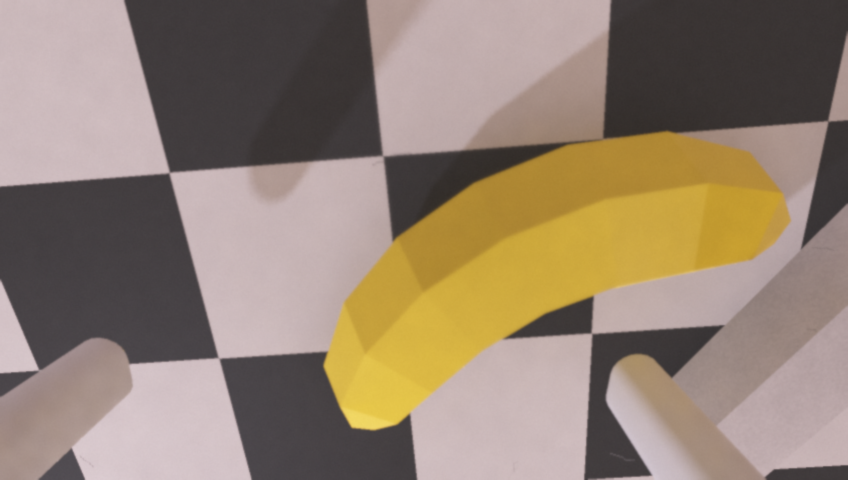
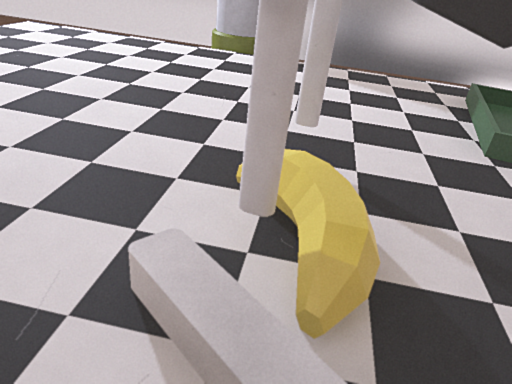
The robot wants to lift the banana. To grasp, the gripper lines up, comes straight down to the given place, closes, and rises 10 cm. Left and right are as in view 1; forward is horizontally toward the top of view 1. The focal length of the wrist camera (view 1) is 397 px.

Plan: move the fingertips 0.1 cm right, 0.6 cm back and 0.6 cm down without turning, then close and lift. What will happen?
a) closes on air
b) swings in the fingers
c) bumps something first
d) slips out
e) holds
d
